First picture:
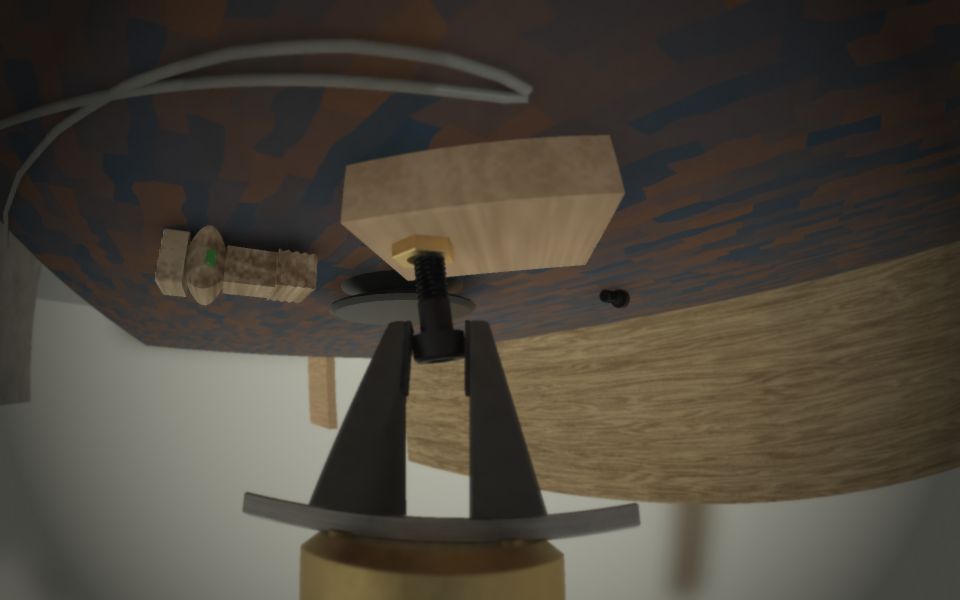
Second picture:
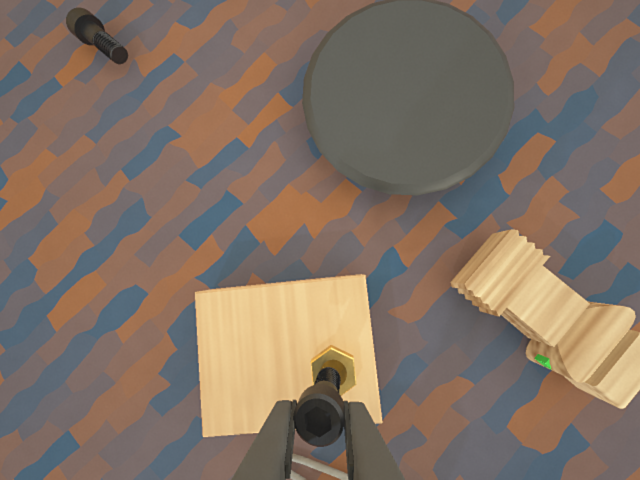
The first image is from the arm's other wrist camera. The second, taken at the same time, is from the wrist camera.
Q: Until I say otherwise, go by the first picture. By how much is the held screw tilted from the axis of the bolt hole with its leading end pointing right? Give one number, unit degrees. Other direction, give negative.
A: -4.2
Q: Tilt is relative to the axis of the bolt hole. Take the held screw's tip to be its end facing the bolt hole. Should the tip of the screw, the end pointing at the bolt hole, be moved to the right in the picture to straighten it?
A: Yes
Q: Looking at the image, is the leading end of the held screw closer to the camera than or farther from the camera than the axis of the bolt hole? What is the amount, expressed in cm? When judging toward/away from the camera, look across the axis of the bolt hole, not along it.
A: Closer, 0.21 cm
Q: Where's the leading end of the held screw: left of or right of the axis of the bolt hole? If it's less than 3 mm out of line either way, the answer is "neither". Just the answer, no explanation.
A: neither
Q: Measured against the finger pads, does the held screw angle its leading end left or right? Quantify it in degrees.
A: Left, 7.3 degrees
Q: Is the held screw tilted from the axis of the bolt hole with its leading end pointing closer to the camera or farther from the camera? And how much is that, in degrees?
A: Farther, 2.8 degrees
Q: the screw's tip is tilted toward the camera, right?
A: no
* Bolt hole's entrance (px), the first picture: (424, 260)
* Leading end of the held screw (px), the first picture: (429, 259)
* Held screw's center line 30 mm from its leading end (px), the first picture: (440, 356)
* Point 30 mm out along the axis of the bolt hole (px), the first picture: (427, 356)
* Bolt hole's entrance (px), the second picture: (333, 373)
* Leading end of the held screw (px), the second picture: (328, 378)
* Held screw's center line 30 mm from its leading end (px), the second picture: (318, 419)
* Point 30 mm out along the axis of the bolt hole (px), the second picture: (332, 408)
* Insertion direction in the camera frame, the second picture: [0.05, 0.10, 0.99]
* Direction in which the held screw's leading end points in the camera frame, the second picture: [0.13, 0.06, 0.99]
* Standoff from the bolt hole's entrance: 0.05 cm
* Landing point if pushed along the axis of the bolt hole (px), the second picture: (328, 378)
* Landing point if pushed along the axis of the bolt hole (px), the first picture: (429, 257)
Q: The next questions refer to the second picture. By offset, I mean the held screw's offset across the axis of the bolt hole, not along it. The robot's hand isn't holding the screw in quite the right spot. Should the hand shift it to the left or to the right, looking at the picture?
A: It should shift it to the right.
